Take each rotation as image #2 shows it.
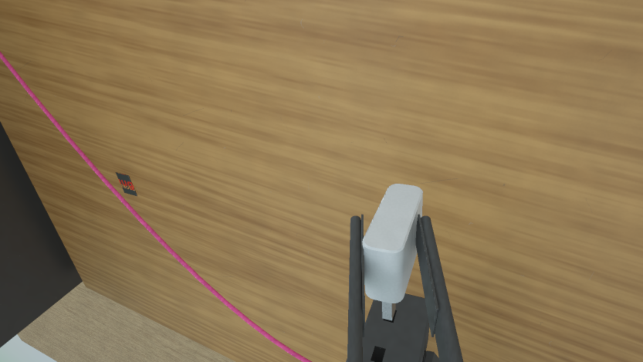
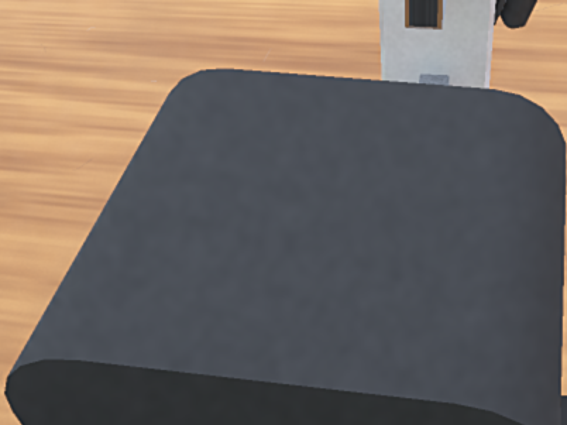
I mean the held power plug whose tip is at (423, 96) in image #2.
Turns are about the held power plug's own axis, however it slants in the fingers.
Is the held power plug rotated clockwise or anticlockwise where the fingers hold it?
anticlockwise
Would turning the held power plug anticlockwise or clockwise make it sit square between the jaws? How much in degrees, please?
clockwise, 19°
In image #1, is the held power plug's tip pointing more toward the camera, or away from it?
away
